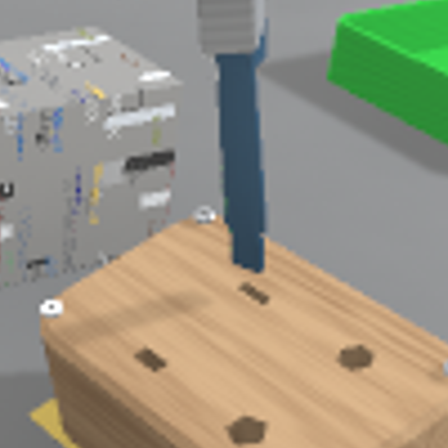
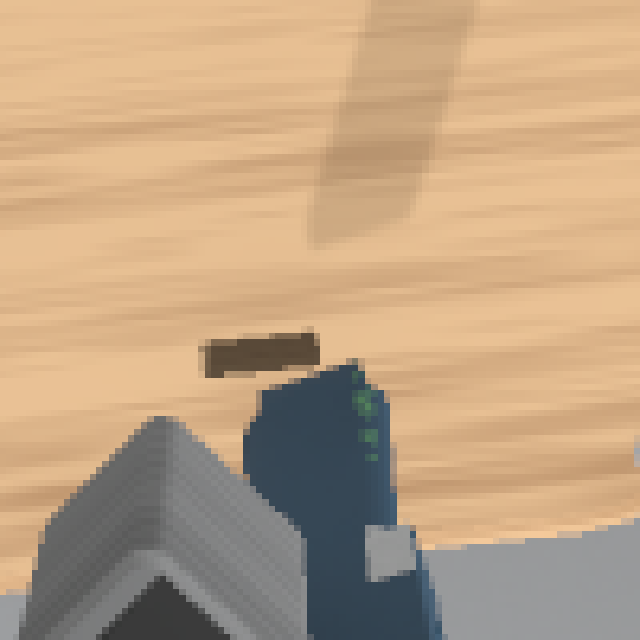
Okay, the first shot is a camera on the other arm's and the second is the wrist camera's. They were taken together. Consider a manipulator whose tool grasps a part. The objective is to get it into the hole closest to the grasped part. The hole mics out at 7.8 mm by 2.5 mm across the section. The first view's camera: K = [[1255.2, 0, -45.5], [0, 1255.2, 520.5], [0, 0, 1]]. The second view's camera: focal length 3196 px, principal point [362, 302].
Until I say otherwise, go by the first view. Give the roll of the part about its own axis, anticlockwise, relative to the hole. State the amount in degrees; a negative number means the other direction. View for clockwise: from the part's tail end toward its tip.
+13
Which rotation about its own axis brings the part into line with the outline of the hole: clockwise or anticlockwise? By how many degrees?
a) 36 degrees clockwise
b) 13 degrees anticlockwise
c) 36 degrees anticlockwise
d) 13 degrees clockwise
d
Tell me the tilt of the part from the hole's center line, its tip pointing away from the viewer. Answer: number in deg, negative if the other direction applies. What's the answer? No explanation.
0
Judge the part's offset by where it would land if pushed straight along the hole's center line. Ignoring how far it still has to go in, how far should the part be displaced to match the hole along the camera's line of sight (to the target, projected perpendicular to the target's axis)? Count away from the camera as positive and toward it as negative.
-3.5 mm
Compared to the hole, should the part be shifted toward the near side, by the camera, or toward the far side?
Toward the near side, 3.5 mm.
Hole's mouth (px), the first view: [254, 293]
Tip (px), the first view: [248, 267]
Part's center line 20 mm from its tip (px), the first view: [243, 182]
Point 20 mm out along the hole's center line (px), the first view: [249, 210]
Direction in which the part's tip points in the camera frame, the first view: [0.22, 0.64, 0.73]
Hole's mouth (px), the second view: [259, 354]
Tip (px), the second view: [312, 385]
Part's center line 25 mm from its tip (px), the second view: [320, 486]
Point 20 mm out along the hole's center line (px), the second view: [260, 427]
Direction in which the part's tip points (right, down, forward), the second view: [-0.03, -0.20, 0.98]
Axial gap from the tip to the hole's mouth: 3.8 mm
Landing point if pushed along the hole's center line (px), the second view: [311, 372]
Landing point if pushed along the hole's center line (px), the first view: [249, 282]
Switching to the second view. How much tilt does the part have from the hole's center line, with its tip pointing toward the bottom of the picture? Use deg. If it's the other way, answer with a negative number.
0
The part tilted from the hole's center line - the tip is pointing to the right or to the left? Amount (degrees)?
0 degrees
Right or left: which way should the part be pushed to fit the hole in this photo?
It should be pushed to the left.
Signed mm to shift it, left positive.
3.4 mm
